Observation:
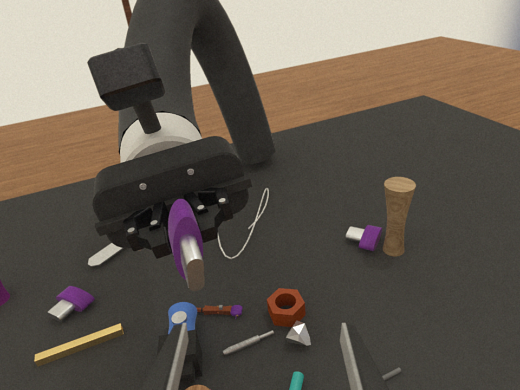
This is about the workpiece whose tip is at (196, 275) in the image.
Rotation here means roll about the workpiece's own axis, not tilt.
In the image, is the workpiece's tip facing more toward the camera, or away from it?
Toward
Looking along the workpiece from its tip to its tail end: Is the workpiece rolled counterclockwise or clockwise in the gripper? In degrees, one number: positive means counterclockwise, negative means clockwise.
-12
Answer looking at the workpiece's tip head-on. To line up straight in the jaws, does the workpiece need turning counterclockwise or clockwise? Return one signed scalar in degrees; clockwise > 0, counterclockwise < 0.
-12
